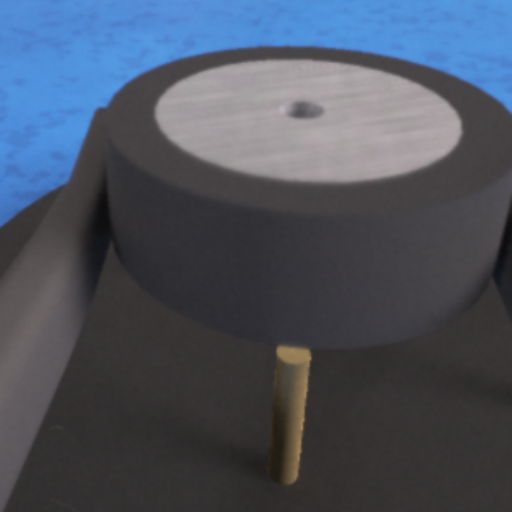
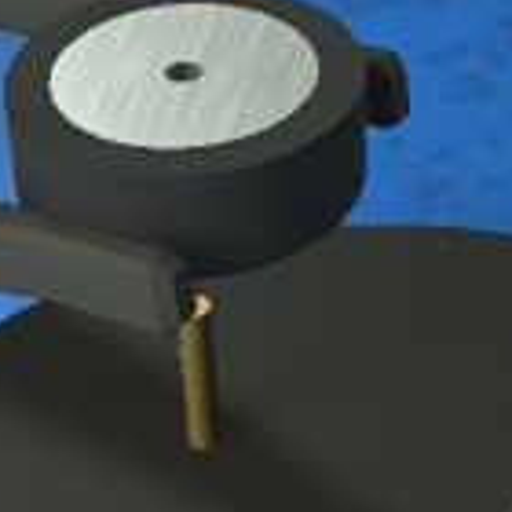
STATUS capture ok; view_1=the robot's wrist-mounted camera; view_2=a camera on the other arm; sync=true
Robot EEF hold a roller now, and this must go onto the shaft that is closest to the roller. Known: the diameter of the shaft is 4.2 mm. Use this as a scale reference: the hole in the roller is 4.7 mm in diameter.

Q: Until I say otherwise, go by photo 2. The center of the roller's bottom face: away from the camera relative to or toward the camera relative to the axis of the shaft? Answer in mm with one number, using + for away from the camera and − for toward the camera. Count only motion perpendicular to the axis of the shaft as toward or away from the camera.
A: 1.1
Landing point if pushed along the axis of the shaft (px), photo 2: [200, 299]
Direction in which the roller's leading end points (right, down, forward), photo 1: [0.04, 0.88, 0.47]
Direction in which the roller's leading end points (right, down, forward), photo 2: [0.00, 0.74, 0.67]
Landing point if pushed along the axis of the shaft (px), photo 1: [282, 352]
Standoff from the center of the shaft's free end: 19.2 mm
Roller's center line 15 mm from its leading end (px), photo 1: [302, 110]
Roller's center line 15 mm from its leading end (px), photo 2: [183, 72]
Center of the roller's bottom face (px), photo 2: [191, 176]
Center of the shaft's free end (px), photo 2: [194, 306]
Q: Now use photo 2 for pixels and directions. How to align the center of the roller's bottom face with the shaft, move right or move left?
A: Left
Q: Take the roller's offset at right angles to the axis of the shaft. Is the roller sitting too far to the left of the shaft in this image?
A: No
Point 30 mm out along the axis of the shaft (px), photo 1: [312, 145]
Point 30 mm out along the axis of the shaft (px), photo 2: [179, 107]
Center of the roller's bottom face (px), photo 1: [292, 227]
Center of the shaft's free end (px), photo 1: [293, 352]
